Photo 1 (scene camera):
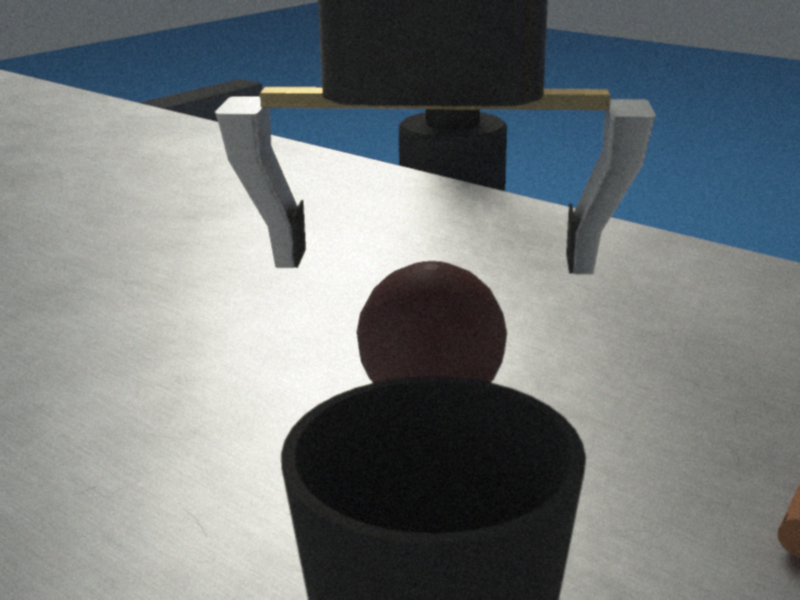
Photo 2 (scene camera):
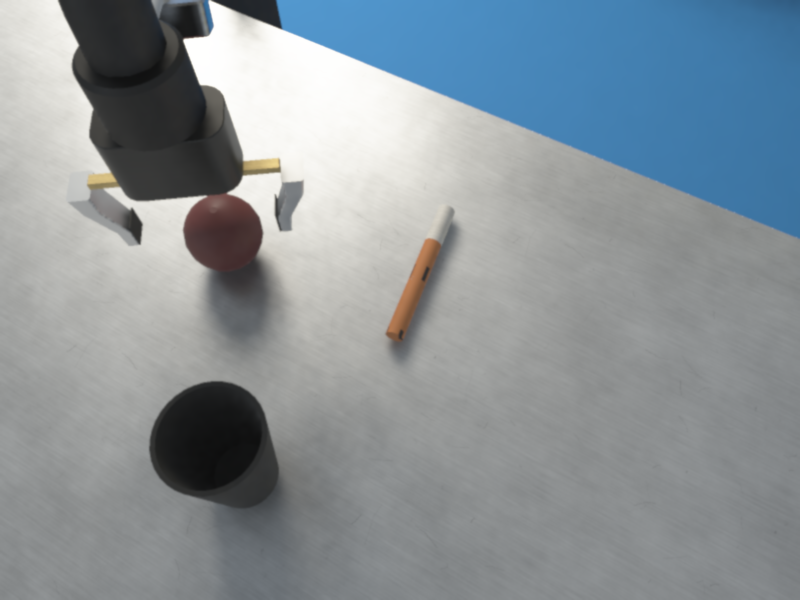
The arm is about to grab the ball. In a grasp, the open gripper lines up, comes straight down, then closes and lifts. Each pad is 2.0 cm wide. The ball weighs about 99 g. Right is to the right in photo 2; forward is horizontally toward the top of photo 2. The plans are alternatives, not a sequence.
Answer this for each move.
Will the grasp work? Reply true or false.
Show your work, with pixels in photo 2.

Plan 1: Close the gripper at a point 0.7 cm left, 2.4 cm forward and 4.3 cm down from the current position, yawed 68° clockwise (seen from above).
Open fingertips: (199, 189) and (243, 281)
Their height above the table: 3.9 cm
Way in: clear.
The fingers overlap it by 3.0 cm from their tips.
Width at the pads: 6.7 cm
Once gripped, the pads press on it about 10° from head-on.
Weight: about 99 g
Center of mass: (223, 232), 0.3 cm horizontally from the middle of where it's gripped
The pads can hold that.
Answer: true

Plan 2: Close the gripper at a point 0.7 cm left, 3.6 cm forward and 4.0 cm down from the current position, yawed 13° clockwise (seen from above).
Open fingertips: (161, 213) and (281, 225)
Their height above the table: 4.2 cm
Way in: clear.
The fingers overlap it by 2.6 cm from their tips.
Width at the pads: 6.5 cm
Once gripped, the pads press on it about 10° from head-on.
Weight: about 99 g
Center of mass: (223, 232), 0.8 cm horizontally from the middle of where it's gripped
The pads can hold that.
Answer: true
